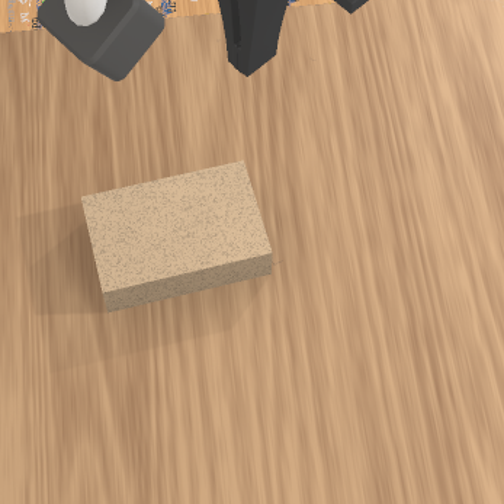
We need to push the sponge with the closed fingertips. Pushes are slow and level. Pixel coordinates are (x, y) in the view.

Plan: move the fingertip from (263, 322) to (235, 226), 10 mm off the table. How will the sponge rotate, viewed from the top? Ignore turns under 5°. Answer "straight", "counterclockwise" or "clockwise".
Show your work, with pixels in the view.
In the view, it goes mostly up.
The center of mass is at (176, 235).
The push's line passes right of the center of mass.
Pushing up, right of the center of mass, turns it counterclockwise.
Answer: counterclockwise
